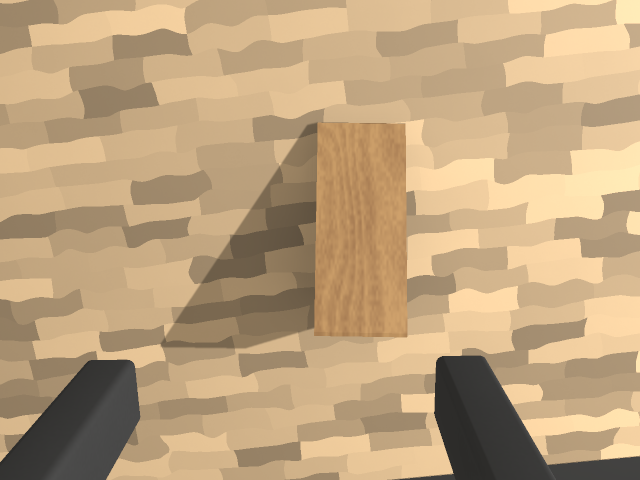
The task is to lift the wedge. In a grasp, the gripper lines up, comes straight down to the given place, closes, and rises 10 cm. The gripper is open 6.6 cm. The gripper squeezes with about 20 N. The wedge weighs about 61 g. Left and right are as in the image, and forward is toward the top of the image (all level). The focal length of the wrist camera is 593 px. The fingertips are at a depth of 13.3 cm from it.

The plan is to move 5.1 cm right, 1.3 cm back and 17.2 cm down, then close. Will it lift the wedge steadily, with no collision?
No
